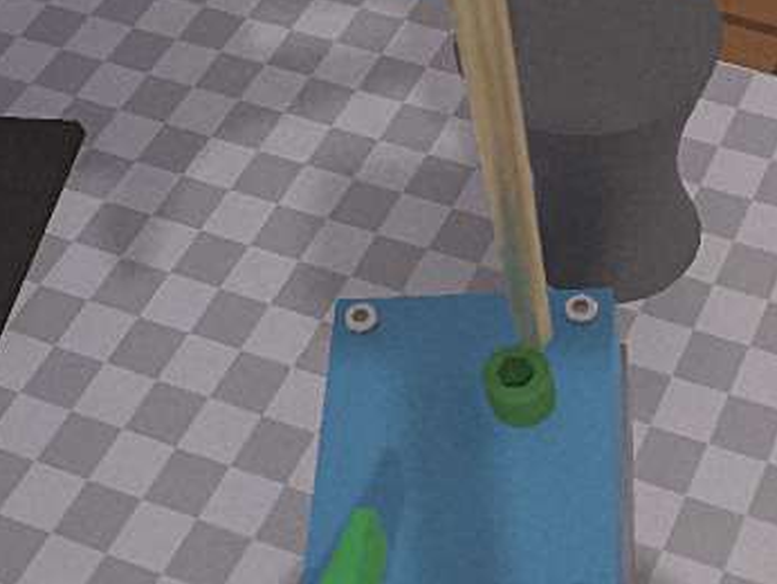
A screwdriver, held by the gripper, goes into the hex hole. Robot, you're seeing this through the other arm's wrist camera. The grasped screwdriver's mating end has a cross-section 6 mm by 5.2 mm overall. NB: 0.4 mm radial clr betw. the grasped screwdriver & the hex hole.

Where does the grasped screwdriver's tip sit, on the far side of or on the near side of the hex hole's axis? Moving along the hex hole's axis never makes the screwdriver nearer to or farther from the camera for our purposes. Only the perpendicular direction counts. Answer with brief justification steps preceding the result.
Tip at (534, 336), hex hole at (515, 372)
Gap along the axis ≈ 5.6 mm
Pushed straight in, it lands at (539, 356)
Its miss has a component of 9.5 px to the far side
Scale that way ≈ 5.02 px/mm
Offset = 9.5 / 5.02 = 1.9 mm
=> far side

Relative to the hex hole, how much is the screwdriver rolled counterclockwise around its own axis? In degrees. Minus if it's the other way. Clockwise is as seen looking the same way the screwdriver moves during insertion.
-5

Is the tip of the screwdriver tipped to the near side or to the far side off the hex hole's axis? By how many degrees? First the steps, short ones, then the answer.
Tip at (534, 336)
50 mm back along its center line: (494, 100)
If it were straight, that would be at (470, 85)
The difference has a component of 18.5 px to the near side
At about 6.13 px/mm, that's 18.5 / 6.13 = 3.0 mm
Its upper end leans asin(3.0 / 50) = 3° that way, so its tip points to the far side
=> 3° to the far side
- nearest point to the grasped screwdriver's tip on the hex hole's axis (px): (509, 352)
